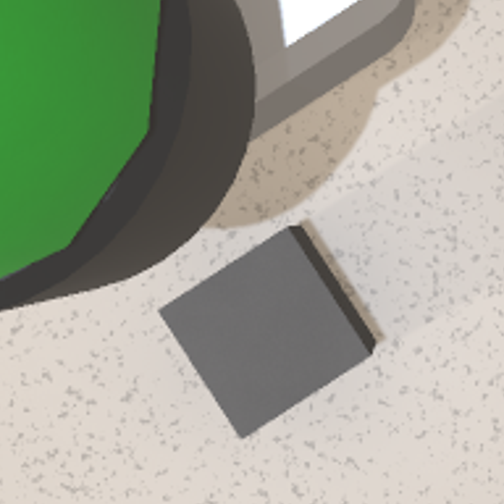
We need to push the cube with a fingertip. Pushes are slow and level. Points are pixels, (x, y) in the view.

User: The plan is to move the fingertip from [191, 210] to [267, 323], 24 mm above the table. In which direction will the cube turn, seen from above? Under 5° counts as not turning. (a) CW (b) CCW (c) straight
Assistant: c
